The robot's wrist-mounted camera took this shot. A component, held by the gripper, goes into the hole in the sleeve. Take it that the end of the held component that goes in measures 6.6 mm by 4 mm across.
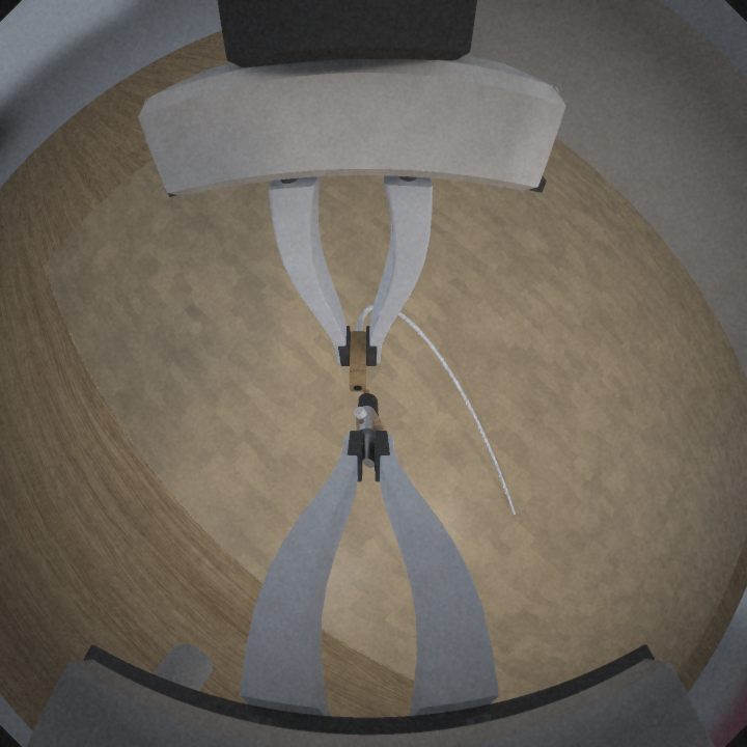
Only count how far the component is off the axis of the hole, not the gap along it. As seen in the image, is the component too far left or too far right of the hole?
Too far right

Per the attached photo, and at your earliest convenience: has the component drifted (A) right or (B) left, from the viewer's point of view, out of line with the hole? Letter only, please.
A

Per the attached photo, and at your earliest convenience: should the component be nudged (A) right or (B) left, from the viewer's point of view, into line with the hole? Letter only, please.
B

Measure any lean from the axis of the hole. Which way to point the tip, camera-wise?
Toward the camera.

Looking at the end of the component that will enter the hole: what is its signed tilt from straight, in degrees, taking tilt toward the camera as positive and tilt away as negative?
-29°
